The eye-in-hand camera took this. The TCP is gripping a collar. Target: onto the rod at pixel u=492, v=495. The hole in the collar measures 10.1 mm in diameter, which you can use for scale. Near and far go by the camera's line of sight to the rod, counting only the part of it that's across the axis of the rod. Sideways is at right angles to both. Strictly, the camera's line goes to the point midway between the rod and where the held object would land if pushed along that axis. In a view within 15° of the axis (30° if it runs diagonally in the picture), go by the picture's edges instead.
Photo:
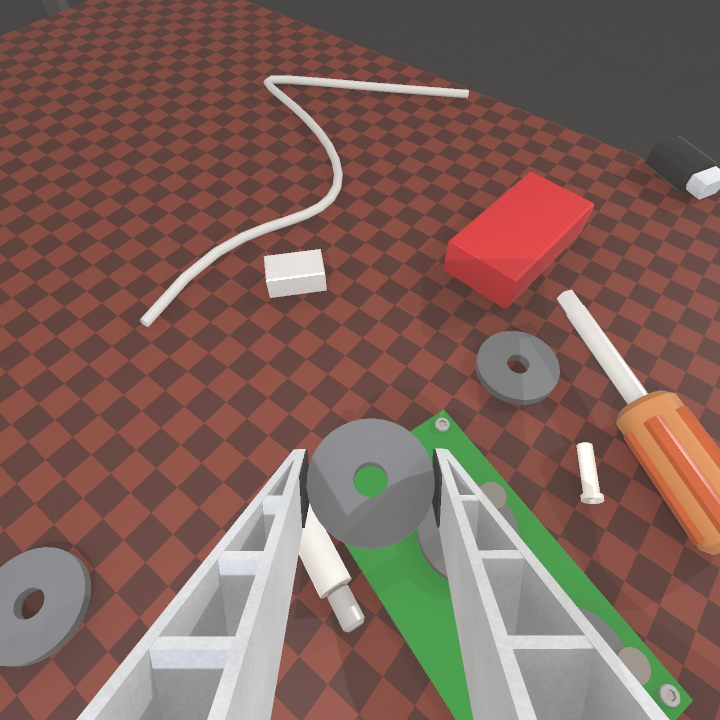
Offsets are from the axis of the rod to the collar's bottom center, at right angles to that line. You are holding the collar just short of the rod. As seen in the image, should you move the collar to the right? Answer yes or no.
Yes
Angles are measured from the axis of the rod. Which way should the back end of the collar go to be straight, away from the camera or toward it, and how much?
Away from the camera, 7 degrees.
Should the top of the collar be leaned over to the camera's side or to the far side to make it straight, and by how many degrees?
To the far side, 7 degrees.
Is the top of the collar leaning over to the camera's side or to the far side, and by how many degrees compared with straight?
To the camera's side, 7 degrees.
